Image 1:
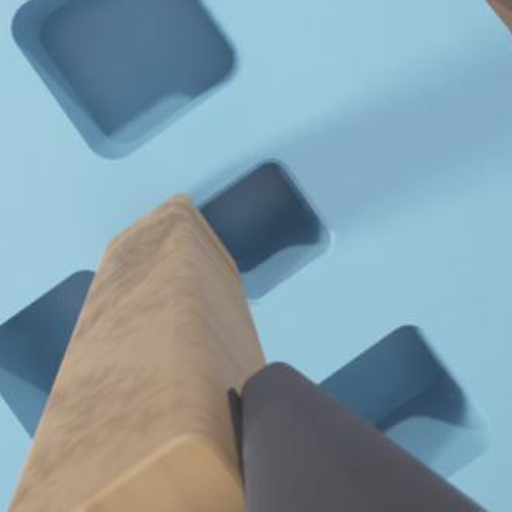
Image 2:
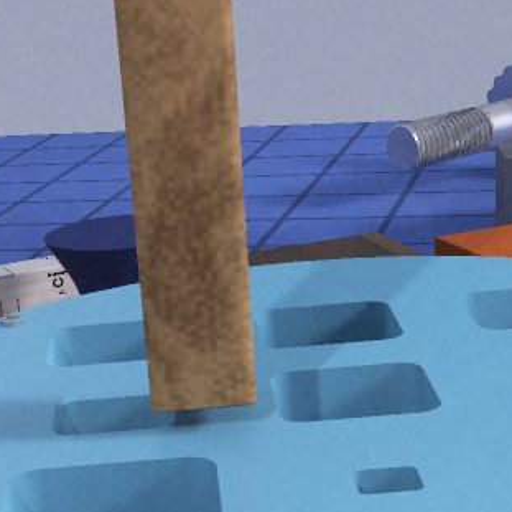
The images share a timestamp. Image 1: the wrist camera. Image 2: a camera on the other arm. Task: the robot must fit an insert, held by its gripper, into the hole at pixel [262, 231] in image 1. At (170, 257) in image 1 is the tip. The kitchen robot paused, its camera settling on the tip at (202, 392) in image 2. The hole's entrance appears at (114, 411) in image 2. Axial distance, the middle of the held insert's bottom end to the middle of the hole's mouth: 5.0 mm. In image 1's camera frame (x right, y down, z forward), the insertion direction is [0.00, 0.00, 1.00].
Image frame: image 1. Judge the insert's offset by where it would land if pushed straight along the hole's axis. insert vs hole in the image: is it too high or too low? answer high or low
low
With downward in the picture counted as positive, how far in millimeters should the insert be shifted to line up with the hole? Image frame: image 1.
-4 mm
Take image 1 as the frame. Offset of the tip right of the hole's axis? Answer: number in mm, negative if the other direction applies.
-19
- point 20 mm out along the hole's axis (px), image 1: (274, 254)
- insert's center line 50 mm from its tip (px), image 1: (169, 341)
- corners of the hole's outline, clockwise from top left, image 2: (61, 397), (169, 388), (171, 425), (56, 435)
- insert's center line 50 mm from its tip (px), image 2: (182, 138)
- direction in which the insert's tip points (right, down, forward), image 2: [0.08, 0.91, 0.40]
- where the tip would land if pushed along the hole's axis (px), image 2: (204, 416)
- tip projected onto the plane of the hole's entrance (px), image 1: (171, 252)
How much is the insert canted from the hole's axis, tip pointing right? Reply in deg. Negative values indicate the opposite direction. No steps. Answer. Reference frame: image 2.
0.0
